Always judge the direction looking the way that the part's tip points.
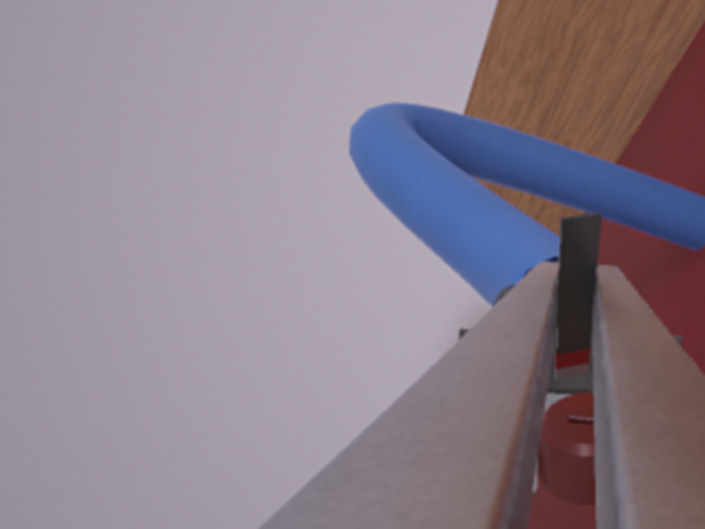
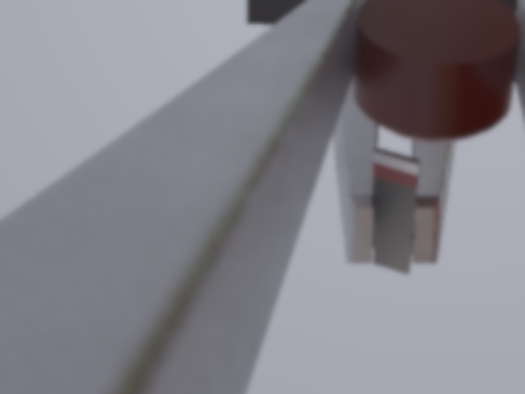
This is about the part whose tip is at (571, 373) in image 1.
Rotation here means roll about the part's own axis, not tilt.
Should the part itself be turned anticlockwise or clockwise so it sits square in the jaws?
Clockwise
